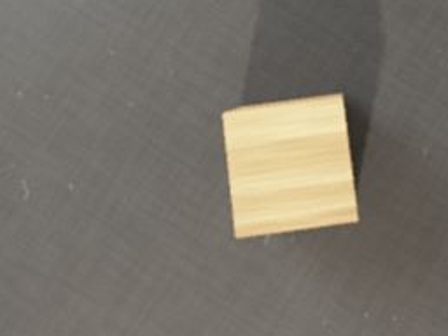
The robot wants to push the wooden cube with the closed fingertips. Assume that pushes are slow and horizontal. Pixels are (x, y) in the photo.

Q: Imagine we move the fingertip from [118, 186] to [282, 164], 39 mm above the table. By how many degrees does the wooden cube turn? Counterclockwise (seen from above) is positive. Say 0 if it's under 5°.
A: 0
